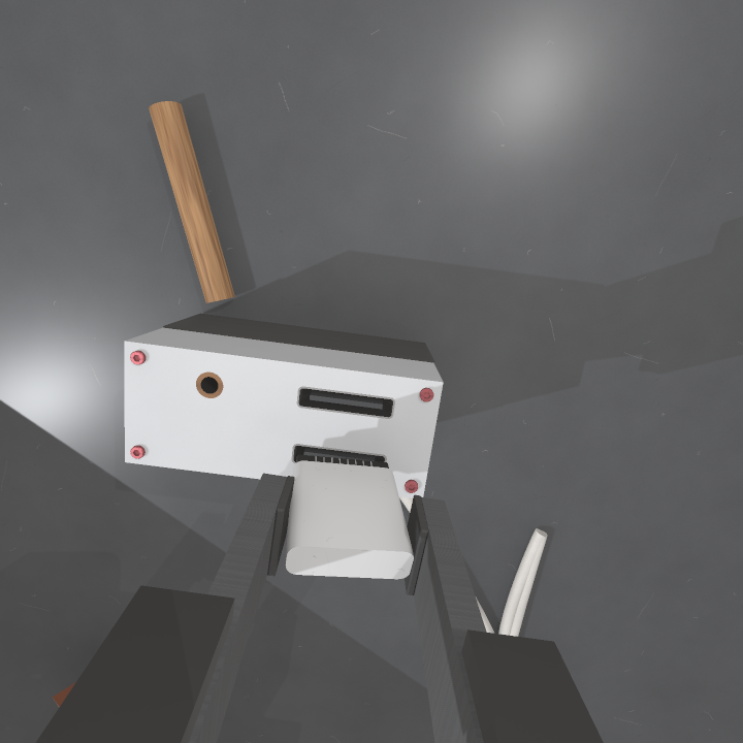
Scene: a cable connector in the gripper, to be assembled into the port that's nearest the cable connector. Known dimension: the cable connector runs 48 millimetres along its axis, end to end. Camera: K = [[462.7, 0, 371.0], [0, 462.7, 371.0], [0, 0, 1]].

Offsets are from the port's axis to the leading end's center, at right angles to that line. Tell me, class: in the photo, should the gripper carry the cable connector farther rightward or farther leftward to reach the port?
It should carry it farther leftward.
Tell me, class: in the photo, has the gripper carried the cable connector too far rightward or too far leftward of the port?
It has carried it too far rightward.
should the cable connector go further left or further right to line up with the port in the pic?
further left
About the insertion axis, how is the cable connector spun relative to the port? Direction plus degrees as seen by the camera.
CW 2.6°
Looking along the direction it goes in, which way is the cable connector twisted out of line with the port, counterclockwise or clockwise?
It's twisted 2.6° clockwise out of line.
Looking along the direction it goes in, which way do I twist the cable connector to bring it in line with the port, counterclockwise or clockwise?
Twist it 2.6° counterclockwise.
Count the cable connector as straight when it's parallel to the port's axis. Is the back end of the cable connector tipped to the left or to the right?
right
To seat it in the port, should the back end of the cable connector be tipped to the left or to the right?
left
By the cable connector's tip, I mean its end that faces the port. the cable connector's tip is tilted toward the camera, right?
yes
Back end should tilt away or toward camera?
toward
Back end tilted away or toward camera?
away
